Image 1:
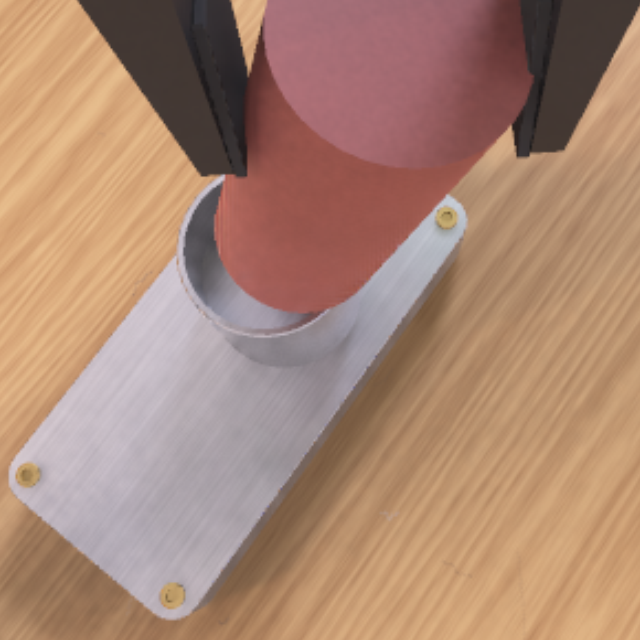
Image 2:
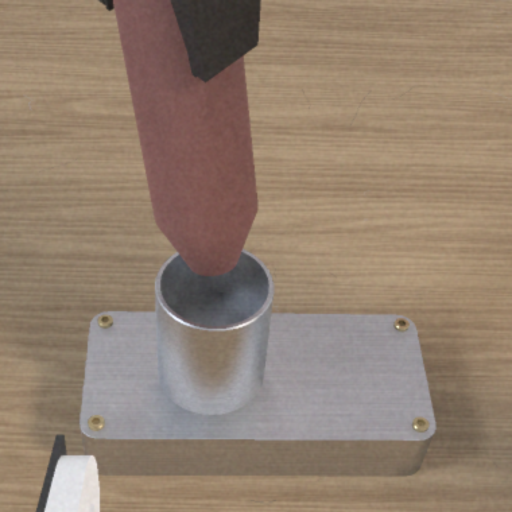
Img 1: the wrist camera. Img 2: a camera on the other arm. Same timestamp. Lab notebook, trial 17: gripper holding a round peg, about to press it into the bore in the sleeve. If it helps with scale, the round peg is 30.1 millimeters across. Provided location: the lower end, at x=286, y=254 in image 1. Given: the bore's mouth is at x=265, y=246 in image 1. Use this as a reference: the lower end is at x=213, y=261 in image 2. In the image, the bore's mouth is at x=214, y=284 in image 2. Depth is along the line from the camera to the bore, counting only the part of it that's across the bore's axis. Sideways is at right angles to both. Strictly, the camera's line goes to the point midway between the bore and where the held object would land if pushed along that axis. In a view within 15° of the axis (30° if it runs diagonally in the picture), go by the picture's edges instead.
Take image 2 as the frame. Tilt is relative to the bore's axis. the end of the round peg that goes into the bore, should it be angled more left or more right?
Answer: left
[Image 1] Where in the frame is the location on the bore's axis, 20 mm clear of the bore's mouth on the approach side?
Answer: x=253, y=218
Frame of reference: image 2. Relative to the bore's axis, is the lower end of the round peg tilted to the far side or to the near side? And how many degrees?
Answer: 10 degrees to the near side
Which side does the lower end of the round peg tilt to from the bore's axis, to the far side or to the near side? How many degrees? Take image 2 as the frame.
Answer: 10 degrees to the near side
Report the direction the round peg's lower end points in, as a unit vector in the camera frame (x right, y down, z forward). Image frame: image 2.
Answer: [0.10, 0.75, 0.65]
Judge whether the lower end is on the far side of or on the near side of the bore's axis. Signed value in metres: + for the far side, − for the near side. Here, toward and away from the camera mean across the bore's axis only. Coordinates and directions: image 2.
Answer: 0.0053
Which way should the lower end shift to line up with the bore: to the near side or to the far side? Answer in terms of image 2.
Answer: near side
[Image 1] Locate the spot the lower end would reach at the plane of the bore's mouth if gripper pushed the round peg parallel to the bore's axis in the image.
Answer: x=288, y=259
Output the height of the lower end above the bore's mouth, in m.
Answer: 0.0044
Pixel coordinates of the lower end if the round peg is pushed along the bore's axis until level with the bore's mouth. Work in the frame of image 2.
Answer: x=213, y=271
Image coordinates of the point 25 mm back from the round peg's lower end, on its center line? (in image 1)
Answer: x=305, y=217
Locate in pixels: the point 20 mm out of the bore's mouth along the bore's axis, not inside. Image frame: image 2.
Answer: x=216, y=236
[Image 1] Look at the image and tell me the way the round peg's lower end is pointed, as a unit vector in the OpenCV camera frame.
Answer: [-0.17, 0.32, 0.93]
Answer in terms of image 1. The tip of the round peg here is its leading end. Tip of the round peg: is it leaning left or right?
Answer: Left.
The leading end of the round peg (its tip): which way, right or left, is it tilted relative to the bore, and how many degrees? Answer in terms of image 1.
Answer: Left, 12°
